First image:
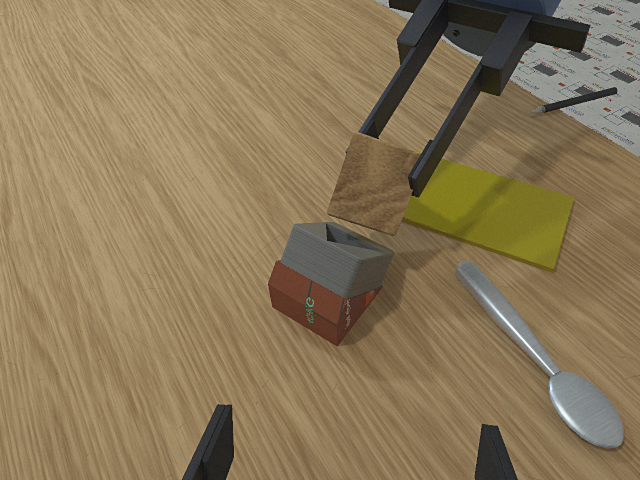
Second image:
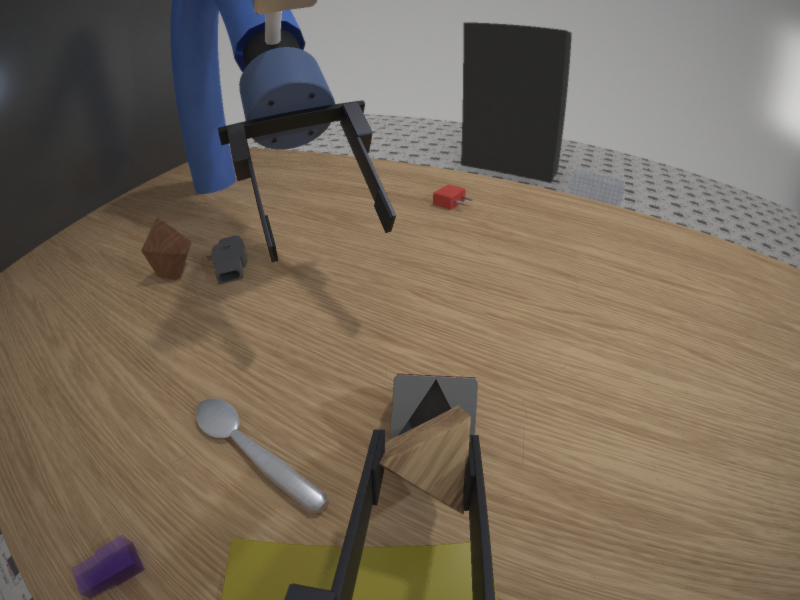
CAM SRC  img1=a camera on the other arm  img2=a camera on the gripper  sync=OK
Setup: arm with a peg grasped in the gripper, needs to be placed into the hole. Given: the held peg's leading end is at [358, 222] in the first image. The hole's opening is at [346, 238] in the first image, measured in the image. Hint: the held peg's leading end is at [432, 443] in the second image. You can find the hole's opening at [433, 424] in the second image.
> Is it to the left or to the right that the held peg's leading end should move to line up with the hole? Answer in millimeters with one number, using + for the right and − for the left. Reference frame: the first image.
-3
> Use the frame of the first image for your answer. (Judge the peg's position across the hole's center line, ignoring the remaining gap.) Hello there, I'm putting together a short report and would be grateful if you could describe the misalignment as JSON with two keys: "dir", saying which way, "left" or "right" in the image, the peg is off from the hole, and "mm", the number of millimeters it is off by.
{"dir": "right", "mm": 3}
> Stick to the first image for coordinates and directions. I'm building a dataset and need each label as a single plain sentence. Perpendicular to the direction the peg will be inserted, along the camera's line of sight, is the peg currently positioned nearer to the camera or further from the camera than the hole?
It is positioned further from the camera.
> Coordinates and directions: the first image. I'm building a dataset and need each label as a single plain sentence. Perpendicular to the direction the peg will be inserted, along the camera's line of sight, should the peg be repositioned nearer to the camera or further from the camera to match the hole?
It should be repositioned nearer to the camera.
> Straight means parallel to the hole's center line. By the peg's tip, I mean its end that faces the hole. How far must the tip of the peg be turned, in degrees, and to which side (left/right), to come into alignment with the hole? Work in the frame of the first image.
2 degrees, left
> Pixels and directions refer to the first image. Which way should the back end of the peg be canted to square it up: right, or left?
It should be canted right.
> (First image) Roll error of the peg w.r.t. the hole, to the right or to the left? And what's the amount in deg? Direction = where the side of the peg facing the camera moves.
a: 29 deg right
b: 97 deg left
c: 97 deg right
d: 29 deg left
d
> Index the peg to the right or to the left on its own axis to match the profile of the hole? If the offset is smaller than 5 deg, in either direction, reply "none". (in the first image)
Right
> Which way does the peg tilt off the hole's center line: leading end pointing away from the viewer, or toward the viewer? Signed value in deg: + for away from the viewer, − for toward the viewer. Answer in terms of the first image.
-3
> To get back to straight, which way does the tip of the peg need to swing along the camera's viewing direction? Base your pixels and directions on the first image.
Away from the camera
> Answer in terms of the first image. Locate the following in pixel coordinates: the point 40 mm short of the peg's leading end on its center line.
[381, 157]
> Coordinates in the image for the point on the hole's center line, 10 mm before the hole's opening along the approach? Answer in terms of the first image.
[352, 222]
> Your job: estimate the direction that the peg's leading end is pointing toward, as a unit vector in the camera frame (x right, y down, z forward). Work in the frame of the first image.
[-0.32, 0.93, 0.19]
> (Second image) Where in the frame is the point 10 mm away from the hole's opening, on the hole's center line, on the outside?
[433, 426]
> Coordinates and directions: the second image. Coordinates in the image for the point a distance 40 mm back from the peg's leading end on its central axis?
[436, 462]
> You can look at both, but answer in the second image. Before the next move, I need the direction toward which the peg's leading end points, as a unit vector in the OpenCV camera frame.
[0.04, 0.17, 0.99]
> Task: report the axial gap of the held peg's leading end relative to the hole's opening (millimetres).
10 mm
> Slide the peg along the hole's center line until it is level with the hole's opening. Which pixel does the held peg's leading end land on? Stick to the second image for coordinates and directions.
[432, 441]
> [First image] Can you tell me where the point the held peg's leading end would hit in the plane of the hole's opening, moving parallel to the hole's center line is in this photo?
[352, 237]
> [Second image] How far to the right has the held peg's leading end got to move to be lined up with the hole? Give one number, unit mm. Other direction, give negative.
0
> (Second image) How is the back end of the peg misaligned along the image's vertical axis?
Tilted down
